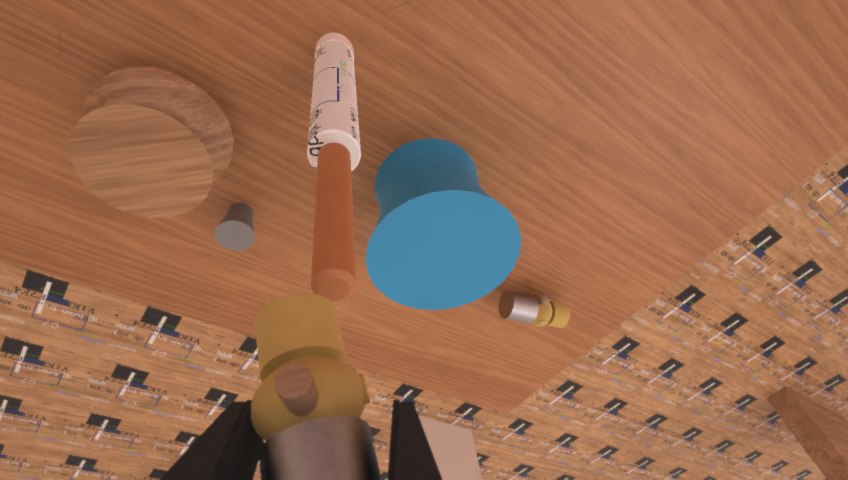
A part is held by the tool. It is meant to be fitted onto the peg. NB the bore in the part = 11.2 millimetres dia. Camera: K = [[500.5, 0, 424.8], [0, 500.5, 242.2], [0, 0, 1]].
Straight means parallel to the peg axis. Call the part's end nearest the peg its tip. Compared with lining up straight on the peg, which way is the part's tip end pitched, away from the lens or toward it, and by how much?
Toward the lens, 8°

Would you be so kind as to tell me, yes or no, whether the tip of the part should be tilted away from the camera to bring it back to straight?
Yes

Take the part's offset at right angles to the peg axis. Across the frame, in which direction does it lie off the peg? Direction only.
left

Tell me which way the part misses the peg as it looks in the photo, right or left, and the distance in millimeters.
Left, 8 millimeters

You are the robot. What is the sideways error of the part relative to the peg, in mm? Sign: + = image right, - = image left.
-8 mm

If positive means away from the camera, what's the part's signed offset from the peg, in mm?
+1 mm

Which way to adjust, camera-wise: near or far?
Near.

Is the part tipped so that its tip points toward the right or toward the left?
Its tip points toward the left.

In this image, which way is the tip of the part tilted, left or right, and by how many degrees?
Left, 11 degrees
